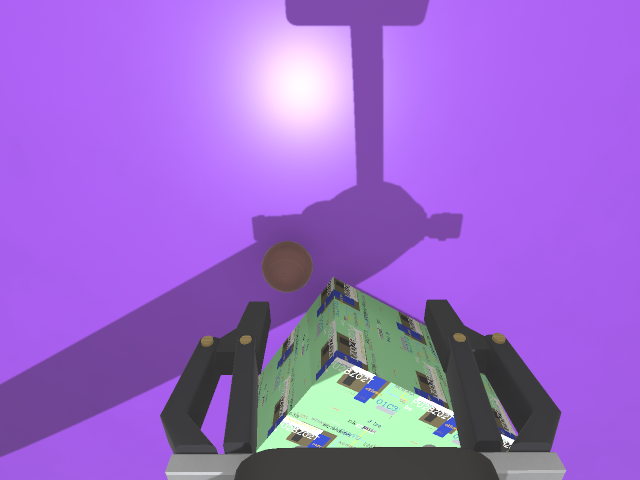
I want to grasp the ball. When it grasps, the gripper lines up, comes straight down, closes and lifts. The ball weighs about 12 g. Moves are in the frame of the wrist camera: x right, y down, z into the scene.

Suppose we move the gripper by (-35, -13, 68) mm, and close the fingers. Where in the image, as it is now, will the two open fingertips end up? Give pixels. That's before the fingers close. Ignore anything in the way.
(230, 272) and (341, 270)

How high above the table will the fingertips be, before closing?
20 mm

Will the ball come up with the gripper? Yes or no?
Yes
